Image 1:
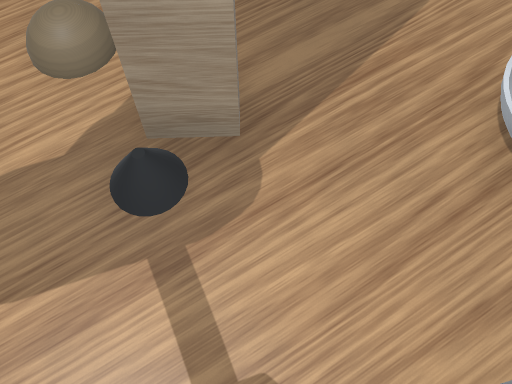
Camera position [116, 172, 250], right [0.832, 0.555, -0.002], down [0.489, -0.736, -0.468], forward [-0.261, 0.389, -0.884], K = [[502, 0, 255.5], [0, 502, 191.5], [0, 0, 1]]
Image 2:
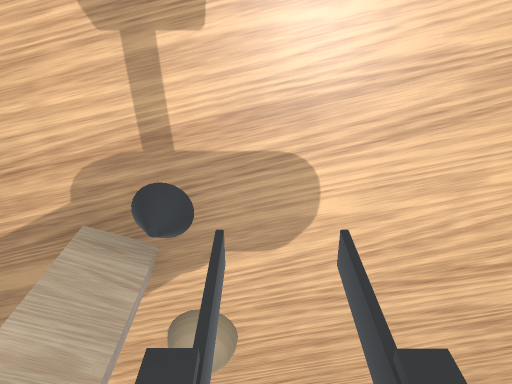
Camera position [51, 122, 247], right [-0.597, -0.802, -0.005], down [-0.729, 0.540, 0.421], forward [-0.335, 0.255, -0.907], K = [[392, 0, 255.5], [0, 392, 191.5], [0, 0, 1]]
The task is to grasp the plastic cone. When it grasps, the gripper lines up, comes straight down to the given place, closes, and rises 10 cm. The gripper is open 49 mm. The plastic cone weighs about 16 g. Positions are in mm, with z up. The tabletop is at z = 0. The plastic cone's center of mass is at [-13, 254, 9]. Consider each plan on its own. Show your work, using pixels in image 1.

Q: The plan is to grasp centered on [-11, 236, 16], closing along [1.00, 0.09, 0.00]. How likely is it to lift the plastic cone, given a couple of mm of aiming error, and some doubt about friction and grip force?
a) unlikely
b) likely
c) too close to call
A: Open fingertips: [86, 173] and [162, 212]
Their height above the table: 16 mm
Way in: clear.
The fingers overlap it by 6 mm from their tips.
They meet a corner or a slope.
That's too steep for friction to hold.
Answer: a

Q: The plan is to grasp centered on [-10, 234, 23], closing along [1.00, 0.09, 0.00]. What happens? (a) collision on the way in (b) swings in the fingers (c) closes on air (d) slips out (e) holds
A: Open fingertips: [81, 169] and [159, 209]
Their height above the table: 23 mm
Way in: clear.
Between the pads: nothing. They close 3 mm to the side of it.
Answer: c
